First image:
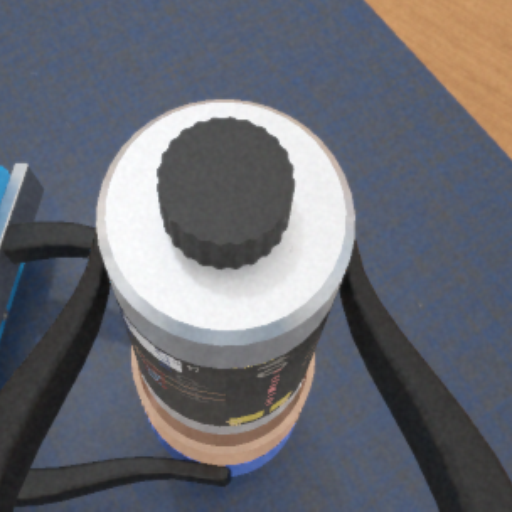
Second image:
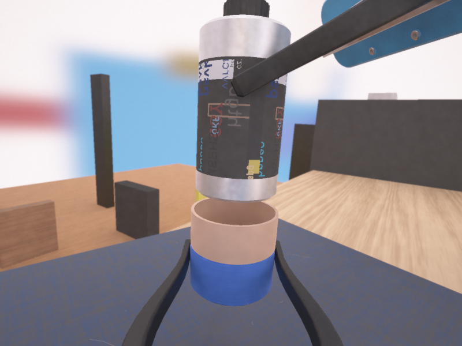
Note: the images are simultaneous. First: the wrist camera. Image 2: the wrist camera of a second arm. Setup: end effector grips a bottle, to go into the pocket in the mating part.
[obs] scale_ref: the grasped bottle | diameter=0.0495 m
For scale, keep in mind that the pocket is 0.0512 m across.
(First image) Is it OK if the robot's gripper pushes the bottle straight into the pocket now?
Yes. It's lined up and straight, so push it straight in.
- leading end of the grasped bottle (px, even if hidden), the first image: (222, 337)
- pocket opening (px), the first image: (222, 348)
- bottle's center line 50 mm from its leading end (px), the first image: (223, 278)
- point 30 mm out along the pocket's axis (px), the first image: (223, 318)
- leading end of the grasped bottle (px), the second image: (235, 191)
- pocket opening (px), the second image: (234, 208)
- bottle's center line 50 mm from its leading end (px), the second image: (240, 108)
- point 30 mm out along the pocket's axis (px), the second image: (237, 162)
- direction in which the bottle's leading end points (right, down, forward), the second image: [-0.05, 0.97, 0.22]
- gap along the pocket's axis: 11.7 mm
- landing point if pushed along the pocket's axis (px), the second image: (234, 208)
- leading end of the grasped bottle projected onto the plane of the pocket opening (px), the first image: (222, 348)

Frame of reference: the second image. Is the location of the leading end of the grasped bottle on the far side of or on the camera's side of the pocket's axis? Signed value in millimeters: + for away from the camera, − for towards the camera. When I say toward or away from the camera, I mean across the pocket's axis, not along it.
0.0
